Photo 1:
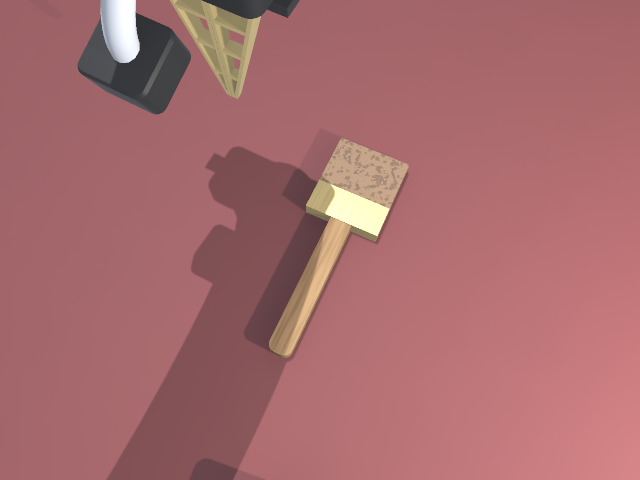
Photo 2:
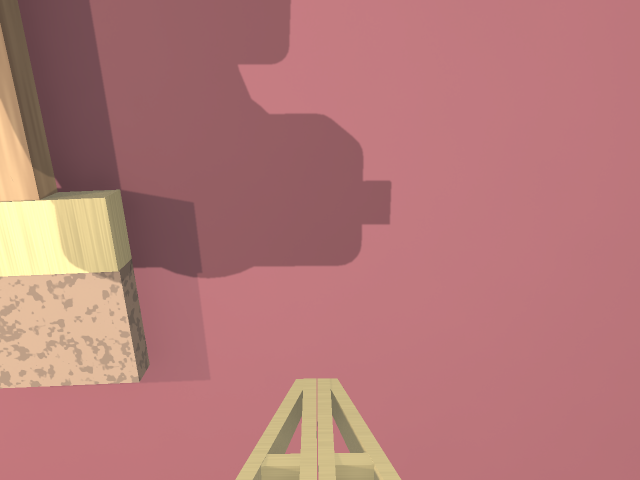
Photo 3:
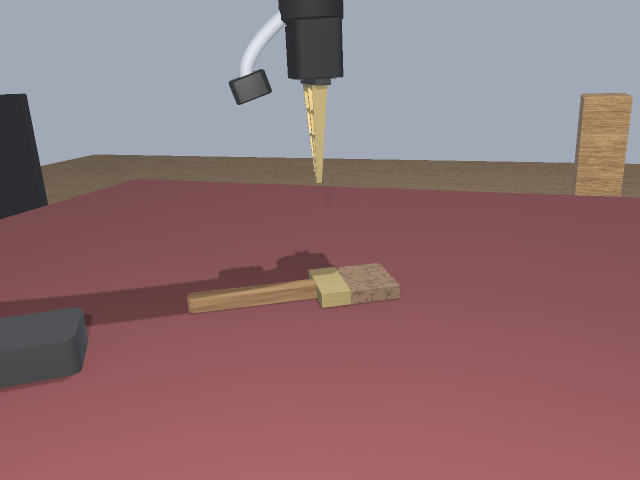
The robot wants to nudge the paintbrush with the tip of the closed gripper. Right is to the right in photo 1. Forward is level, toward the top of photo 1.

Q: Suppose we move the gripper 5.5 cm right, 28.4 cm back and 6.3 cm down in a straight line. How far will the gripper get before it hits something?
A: About 27.0 cm
